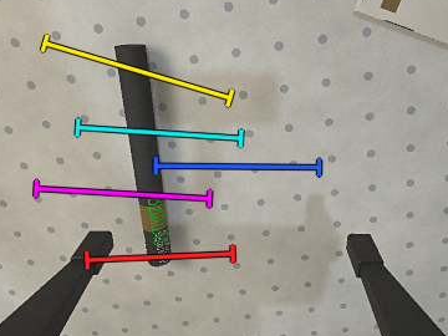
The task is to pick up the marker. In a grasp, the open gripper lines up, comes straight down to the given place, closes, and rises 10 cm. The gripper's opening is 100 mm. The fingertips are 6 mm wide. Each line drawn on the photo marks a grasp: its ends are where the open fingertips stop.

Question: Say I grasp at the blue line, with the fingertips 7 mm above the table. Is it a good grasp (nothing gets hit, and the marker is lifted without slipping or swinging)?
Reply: No
